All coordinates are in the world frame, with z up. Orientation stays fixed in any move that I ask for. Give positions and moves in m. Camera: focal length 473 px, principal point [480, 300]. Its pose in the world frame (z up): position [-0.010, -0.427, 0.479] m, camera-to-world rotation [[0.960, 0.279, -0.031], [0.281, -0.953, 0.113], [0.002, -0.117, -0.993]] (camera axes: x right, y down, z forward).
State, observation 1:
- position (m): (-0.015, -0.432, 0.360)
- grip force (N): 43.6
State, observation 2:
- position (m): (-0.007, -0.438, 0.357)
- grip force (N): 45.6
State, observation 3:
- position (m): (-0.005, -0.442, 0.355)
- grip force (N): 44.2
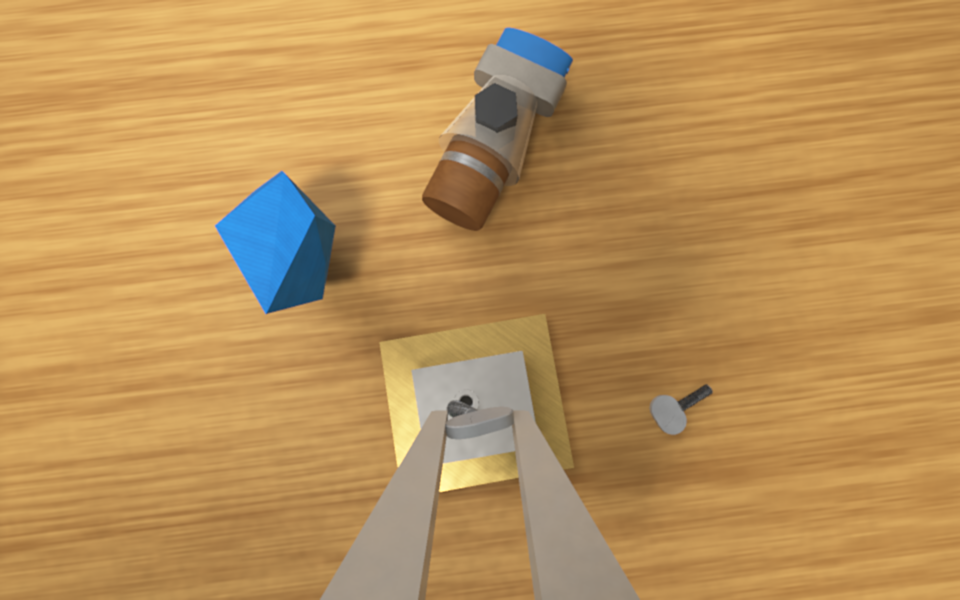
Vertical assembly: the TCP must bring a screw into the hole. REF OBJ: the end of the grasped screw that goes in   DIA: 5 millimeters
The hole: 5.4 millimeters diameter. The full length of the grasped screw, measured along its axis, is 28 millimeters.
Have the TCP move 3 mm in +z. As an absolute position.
(-0.005, -0.442, 0.358)
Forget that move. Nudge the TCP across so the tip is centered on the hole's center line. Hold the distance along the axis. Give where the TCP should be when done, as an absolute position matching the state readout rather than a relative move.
(-0.002, -0.445, 0.355)
